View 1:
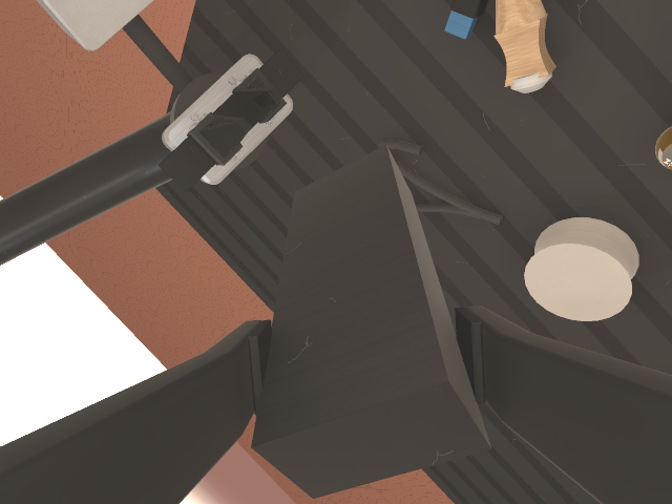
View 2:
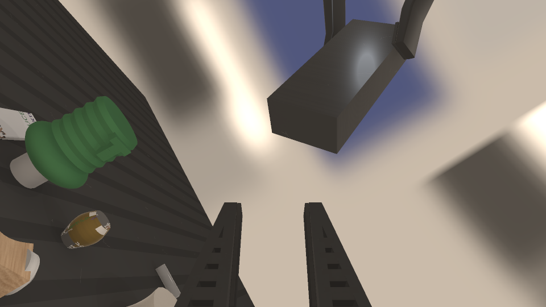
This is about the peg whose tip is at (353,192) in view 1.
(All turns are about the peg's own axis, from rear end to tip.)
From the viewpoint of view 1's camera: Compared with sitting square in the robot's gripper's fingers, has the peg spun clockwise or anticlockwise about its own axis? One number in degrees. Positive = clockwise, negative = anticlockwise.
-24

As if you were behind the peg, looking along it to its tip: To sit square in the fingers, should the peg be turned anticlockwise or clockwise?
clockwise
